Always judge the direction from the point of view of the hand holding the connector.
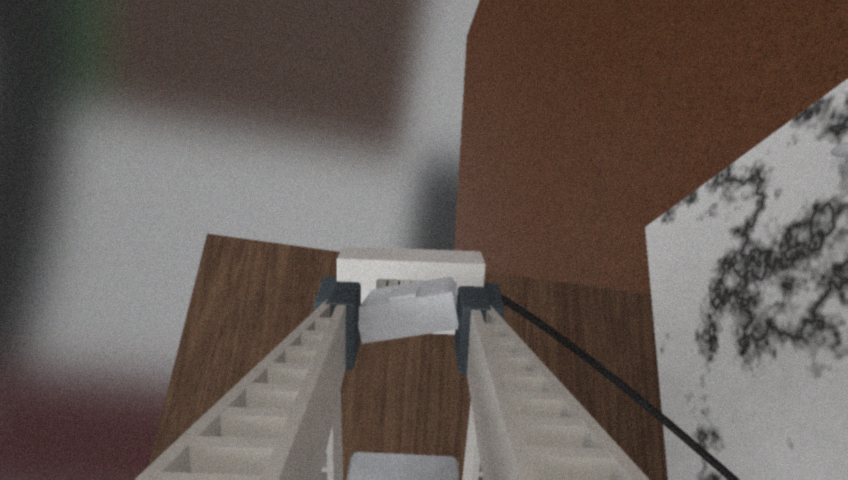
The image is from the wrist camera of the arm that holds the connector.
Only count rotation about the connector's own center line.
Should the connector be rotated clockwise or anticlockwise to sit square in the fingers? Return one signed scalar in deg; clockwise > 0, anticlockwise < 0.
14
